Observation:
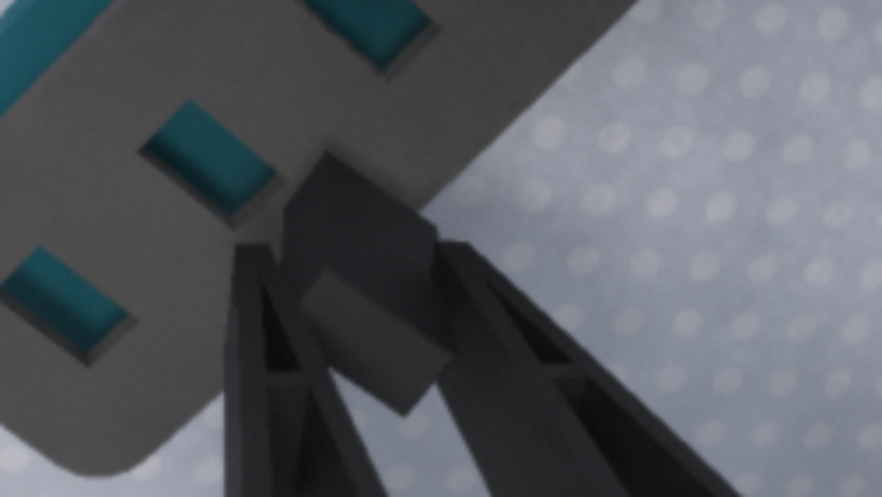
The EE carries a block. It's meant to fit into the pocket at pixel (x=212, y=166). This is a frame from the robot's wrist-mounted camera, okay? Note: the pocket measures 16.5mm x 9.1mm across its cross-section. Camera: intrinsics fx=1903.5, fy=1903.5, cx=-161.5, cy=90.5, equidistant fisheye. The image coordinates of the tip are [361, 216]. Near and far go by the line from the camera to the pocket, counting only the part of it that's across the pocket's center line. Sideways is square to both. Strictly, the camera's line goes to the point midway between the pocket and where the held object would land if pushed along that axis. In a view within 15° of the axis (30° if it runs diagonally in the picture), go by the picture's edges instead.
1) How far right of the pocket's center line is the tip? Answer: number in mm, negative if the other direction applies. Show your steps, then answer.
Tip at [361, 216], pocket at [212, 166]
Gap along the axis ≈ 9.8 mm
Pushed straight in, it lands at [345, 175]
Its miss has a component of 123.1 px right
Scale that way ≈ 8.48 px/mm
Offset = 123.1 / 8.48 = 14.5 mm
Answer: +14.5

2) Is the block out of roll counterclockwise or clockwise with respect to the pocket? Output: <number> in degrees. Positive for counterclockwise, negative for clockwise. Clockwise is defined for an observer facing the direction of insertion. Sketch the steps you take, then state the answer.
Across its tip, its midline runs from [305, 177] to [415, 253]
Matched to the pocket, that would run from [312, 169] to [408, 261]
So it's rolled about 10° counterclockwise
Answer: +10

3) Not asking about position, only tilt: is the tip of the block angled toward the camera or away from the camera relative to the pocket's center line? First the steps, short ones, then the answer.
Tip at [361, 216]
30 mm back along its center line: [365, 319]
If it were straight, that would be at [416, 361]
The difference has a component of 51.0 px toward the camera
At about 8.17 px/mm, that's 51.0 / 8.17 = 6.2 mm
Its rear end leans asin(6.2 / 30) = 12° that way, so its tip points away from the camera
Answer: away

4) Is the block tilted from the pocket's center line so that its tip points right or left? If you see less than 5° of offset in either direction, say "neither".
right

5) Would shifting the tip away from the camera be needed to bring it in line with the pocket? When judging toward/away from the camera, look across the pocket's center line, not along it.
no

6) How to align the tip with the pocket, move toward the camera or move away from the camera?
toward

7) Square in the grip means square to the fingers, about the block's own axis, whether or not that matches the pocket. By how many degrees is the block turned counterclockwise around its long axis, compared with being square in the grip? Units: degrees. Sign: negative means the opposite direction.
-31
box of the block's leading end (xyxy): [284, 149, 437, 281]
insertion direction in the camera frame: [0.05, -0.43, 0.90]
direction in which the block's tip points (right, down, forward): [0.24, -0.28, 0.93]
